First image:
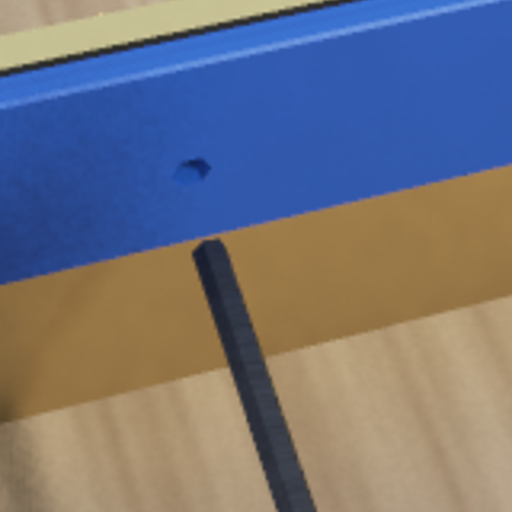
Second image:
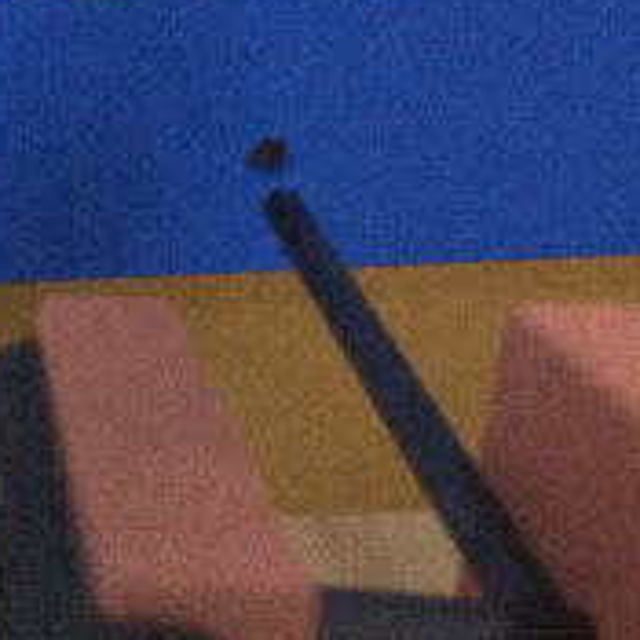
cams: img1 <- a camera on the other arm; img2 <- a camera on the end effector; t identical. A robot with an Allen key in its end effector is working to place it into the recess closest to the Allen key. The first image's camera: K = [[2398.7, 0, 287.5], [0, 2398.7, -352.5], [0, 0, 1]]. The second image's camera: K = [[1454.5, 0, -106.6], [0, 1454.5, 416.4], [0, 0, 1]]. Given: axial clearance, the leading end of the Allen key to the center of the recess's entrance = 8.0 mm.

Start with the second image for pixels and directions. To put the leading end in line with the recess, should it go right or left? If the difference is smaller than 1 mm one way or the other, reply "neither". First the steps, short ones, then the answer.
Leading end at [280, 205], recess at [268, 159]
Gap along the axis ≈ 8.0 mm
Pushed straight in, it lands at [260, 175]
Its miss has a component of 6.0 px left
Scale that way ≈ 11.15 px/mm
Offset = 6.0 / 11.15 = 0.5 mm
Final answer: neither

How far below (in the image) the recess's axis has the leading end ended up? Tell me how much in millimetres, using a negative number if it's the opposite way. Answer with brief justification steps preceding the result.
Leading end at [280, 205], recess at [268, 159]
Gap along the axis ≈ 8.0 mm
Pushed straight in, it lands at [260, 175]
Its miss has a component of 16.9 px toward the bottom of the picture
Scale that way ≈ 10.81 px/mm
Offset = 16.9 / 10.81 = 1.6 mm
Final answer: +1.6

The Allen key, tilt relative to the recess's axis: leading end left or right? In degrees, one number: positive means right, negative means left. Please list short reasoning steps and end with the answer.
Leading end at [280, 205]
50 mm back along its center line: [475, 521]
If it were straight, that would be at [484, 514]
The difference has a component of 7.4 px left
At about 18.26 px/mm, that's 7.4 / 18.26 = 0.4 mm
Its tail end leans asin(0.4 / 50) = 0° that way
Final answer: 0

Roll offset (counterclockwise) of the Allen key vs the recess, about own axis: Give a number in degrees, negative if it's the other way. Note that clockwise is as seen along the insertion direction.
-9

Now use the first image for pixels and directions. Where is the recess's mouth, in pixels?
[191, 172]

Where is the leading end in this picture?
[208, 248]

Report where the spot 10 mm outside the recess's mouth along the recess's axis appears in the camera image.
[220, 253]

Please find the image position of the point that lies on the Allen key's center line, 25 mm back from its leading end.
[285, 476]

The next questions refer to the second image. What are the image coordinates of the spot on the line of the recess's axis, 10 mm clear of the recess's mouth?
[294, 196]

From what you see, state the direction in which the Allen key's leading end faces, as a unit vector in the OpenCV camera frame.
[0.02, -0.47, 0.88]

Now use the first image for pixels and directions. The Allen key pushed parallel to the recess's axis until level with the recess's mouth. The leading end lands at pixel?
[185, 183]

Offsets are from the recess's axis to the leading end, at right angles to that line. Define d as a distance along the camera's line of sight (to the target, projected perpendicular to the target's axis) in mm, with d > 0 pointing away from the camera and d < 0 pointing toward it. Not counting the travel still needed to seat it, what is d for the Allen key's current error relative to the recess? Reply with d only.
1.4

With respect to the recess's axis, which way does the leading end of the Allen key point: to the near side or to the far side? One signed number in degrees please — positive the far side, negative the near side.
0
